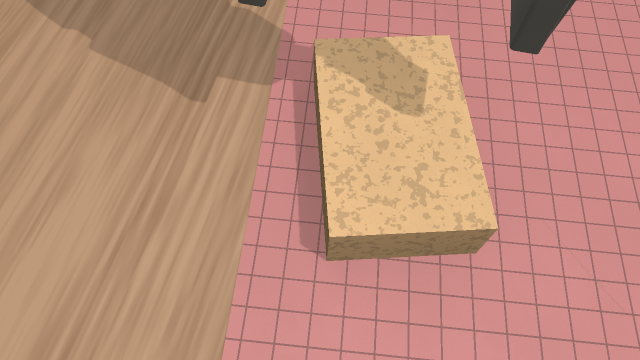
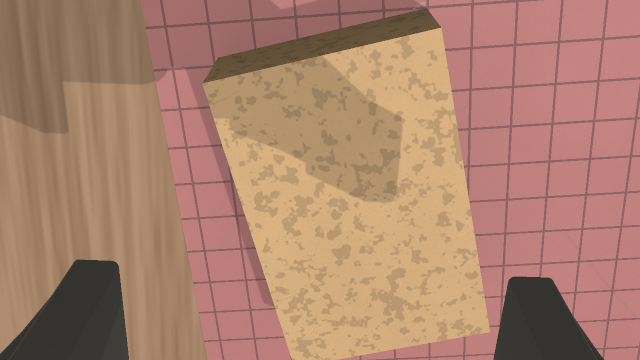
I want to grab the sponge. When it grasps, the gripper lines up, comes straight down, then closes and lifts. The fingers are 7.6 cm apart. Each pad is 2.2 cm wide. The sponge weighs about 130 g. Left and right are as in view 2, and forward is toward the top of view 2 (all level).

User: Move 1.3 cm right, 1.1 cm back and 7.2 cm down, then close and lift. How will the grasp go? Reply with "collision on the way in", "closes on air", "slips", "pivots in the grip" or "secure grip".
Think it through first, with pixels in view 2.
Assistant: Open fingertips: (237, 202) and (481, 211)
Their height above the table: 1.1 cm
Way in: clear.
The fingers overlap it by 1.6 cm from their tips.
Width at the pads: 7.0 cm
Once gripped, the pads press on it about 15° from head-on.
Weight: about 130 g
Center of mass: (356, 197), 0.4 cm horizontally from the middle of where it's gripped
The pads can hold that.
Answer: secure grip

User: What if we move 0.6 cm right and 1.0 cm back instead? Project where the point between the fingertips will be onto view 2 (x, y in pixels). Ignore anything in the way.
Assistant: (339, 359)

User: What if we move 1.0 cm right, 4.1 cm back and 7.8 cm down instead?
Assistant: (346, 277)

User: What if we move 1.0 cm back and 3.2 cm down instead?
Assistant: (315, 274)

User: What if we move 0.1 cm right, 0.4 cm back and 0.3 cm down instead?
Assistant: (315, 327)
